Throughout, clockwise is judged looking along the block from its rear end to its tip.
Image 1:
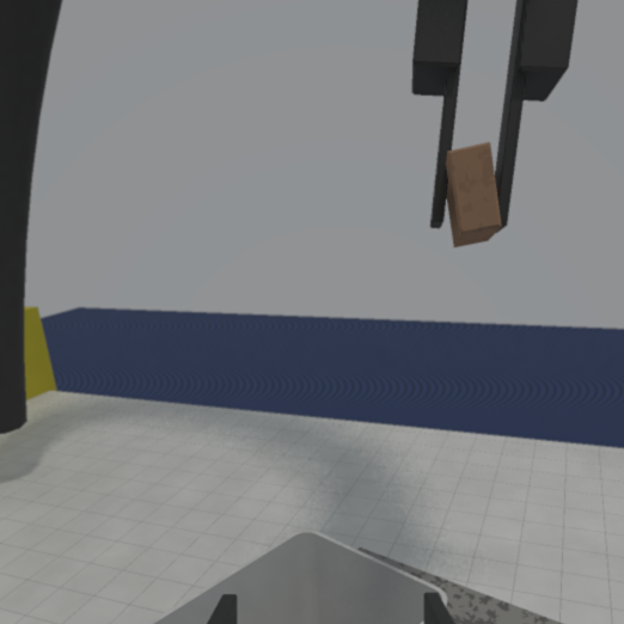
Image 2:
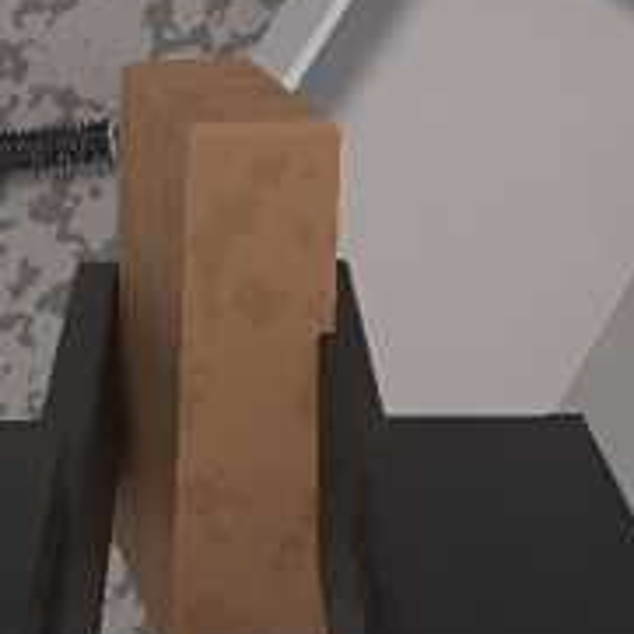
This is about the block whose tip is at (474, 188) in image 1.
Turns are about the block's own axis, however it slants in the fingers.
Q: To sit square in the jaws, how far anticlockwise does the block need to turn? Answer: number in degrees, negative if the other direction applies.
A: 15
